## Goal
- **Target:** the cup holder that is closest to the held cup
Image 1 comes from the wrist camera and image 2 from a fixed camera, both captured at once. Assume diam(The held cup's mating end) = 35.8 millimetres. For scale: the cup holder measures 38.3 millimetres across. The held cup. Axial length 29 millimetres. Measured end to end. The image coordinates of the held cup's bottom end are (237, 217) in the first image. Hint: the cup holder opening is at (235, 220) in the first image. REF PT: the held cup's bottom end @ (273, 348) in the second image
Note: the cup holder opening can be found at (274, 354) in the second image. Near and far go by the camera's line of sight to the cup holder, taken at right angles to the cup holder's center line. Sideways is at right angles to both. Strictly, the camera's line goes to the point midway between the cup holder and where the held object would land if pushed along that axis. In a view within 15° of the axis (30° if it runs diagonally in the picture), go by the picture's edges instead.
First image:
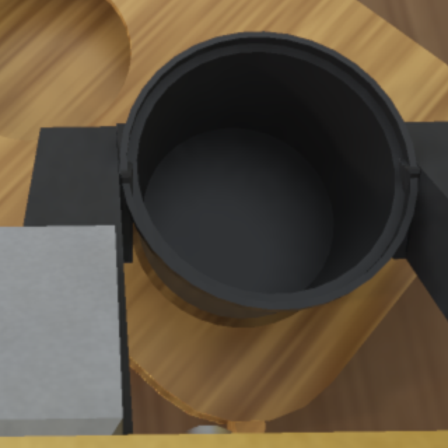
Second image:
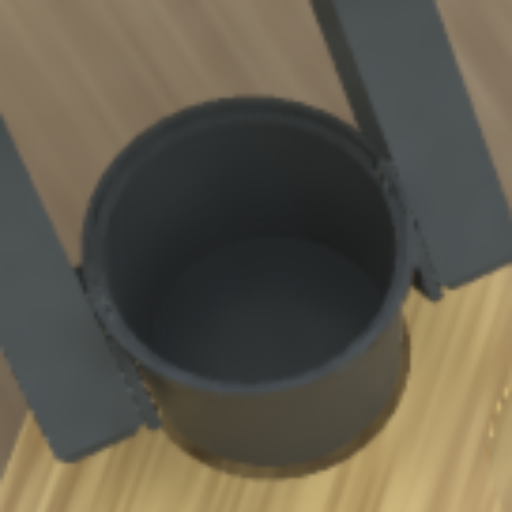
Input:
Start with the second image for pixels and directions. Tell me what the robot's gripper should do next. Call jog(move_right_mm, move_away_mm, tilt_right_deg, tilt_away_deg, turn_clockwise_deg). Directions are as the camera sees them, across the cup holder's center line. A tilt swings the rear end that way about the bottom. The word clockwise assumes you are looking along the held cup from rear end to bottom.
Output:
jog(0.0, 0.0, 0, 0, 0)
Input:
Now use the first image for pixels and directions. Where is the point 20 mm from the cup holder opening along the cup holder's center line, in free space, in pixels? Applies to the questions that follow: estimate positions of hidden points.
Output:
(255, 185)
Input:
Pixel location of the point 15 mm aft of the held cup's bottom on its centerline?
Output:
(251, 191)
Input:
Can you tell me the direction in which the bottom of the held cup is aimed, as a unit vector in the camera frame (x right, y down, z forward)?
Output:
[0.01, 0.36, 0.93]
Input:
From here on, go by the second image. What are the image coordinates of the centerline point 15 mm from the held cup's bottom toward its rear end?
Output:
(260, 295)
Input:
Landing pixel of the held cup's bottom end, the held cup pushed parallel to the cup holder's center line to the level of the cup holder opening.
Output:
(274, 354)
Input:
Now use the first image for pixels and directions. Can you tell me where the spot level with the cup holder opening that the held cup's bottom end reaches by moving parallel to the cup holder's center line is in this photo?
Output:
(235, 220)
